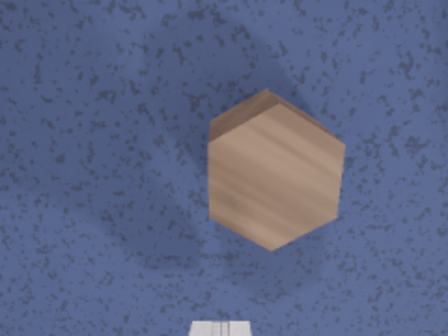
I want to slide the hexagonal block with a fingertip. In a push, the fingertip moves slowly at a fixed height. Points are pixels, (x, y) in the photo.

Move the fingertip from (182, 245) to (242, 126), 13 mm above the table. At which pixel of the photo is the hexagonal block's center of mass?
(268, 165)

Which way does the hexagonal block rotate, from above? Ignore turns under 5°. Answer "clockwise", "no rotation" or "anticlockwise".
clockwise
